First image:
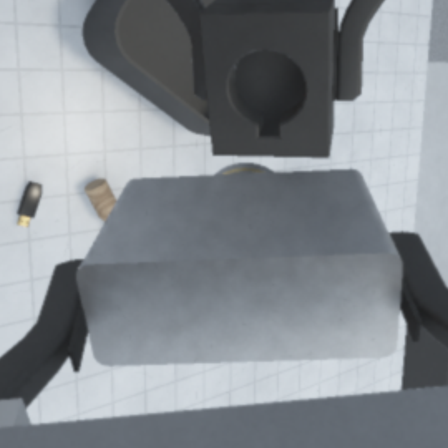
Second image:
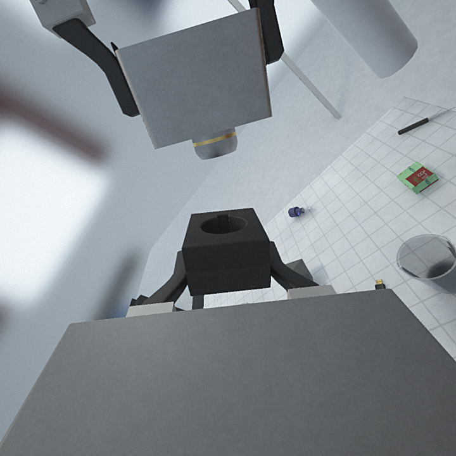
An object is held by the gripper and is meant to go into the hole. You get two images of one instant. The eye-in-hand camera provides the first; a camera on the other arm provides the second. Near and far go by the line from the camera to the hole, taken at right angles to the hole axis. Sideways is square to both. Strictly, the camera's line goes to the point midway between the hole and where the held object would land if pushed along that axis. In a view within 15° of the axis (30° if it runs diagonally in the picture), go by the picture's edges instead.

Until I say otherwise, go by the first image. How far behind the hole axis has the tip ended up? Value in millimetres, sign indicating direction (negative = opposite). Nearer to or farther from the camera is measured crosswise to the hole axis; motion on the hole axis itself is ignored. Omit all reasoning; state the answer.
16
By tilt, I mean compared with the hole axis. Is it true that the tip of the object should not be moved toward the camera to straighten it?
No
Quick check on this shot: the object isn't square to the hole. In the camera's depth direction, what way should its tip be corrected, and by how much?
Toward the camera, 6°
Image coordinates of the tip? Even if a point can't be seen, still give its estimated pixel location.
(246, 196)
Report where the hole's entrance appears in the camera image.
(266, 89)
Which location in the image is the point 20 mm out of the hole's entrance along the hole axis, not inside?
(253, 115)
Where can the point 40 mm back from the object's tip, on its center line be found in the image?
(241, 290)
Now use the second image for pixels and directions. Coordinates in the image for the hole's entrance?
(223, 224)
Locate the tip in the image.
(218, 154)
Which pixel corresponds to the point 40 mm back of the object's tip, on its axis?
(193, 58)
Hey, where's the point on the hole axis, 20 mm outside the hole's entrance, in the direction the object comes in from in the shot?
(219, 181)
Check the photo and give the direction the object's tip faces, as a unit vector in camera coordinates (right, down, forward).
[0.25, 0.88, 0.41]
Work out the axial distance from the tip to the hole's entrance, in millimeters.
30 mm
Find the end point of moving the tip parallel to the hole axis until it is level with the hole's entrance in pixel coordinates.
(224, 212)
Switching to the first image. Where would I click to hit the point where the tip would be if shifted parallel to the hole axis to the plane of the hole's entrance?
(265, 147)
